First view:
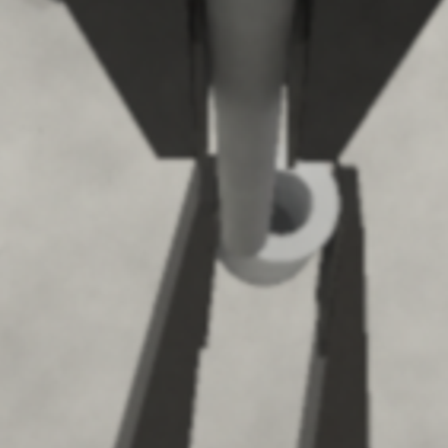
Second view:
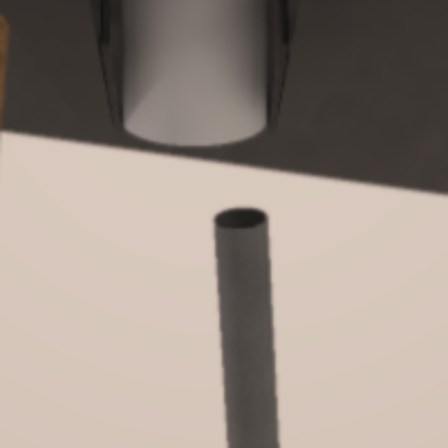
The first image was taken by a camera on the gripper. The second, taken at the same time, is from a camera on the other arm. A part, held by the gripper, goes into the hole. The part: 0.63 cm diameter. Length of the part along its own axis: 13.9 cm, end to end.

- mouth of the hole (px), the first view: (280, 202)
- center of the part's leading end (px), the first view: (245, 235)
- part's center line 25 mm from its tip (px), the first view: (246, 208)
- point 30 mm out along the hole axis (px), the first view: (299, 166)
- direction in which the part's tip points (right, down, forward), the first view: [-0.02, 0.25, 0.97]
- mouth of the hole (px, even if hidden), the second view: (194, 119)
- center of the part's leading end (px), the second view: (240, 218)
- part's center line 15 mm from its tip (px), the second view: (247, 336)
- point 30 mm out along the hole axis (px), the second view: (194, 348)
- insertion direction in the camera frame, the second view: [0.01, -0.96, -0.27]
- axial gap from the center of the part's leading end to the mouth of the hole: 10 mm
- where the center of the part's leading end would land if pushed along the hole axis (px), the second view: (241, 139)
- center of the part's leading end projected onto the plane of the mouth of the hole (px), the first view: (241, 244)
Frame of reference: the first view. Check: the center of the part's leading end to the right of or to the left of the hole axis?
left
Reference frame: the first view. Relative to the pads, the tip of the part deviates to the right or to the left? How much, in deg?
0°
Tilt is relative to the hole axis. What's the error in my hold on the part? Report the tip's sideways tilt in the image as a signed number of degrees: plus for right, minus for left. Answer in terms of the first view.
3°
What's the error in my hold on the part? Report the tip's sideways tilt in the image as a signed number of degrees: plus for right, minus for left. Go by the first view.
3°
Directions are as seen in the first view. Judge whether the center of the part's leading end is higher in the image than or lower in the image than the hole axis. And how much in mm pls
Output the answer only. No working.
lower, 6 mm
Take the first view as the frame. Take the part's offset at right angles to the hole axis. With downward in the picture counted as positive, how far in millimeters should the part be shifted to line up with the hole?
-6 mm
